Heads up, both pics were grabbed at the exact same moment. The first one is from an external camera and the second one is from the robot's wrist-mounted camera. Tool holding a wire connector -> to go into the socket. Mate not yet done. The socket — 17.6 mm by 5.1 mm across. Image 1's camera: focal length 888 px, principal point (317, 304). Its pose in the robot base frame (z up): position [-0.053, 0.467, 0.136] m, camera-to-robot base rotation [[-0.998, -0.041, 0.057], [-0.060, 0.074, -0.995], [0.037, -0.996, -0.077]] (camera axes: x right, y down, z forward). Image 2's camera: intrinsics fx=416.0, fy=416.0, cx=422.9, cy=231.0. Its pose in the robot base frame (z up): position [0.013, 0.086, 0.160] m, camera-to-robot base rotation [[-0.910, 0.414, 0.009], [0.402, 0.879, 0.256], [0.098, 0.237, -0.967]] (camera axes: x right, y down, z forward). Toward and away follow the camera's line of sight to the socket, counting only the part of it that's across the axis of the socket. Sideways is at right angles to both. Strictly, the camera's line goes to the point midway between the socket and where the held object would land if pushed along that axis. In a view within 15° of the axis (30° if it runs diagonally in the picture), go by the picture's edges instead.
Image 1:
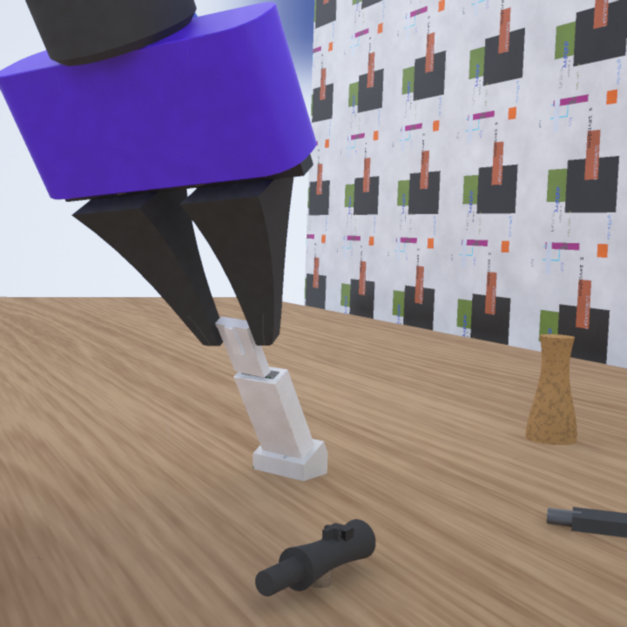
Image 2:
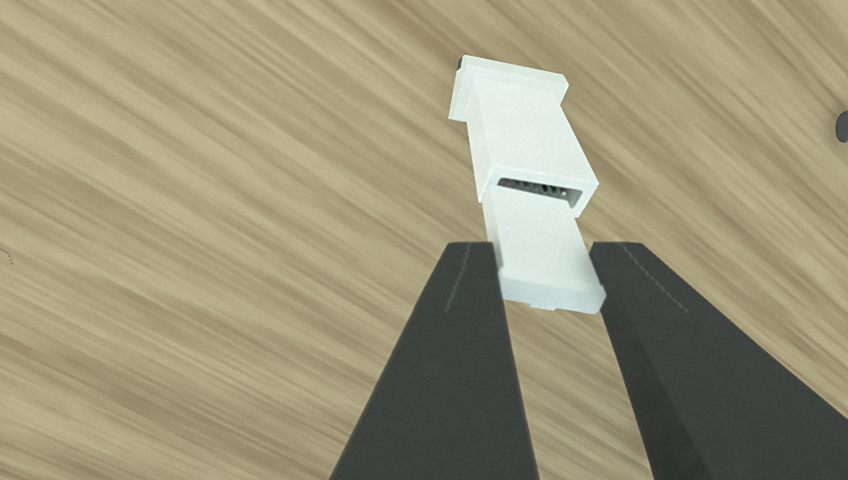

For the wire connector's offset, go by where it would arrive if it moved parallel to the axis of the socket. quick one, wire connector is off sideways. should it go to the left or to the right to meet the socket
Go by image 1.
to the right

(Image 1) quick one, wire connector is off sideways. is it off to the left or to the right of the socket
to the left

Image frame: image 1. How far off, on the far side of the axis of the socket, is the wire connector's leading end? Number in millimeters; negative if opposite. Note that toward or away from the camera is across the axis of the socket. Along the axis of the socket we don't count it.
1.0

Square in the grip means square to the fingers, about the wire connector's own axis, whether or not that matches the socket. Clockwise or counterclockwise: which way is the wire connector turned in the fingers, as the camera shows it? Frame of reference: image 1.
clockwise

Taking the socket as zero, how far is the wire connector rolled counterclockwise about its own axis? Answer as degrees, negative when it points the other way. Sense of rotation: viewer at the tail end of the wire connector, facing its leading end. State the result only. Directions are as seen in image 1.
-3.7

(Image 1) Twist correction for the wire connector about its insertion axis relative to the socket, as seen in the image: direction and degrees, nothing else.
counterclockwise 3.7°
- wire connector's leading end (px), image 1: (252, 371)
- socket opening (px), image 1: (260, 372)
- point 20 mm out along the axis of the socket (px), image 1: (244, 332)
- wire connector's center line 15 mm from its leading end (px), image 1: (241, 341)
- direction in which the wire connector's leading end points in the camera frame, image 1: [0.27, 0.84, 0.47]
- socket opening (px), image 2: (537, 193)
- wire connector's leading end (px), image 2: (524, 200)
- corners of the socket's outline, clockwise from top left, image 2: (500, 176), (584, 190), (573, 209), (492, 196)
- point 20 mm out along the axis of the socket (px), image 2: (561, 268)
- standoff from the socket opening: 1.2 mm
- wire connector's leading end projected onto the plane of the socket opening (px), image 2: (523, 196)
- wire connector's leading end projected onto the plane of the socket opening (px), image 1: (253, 373)
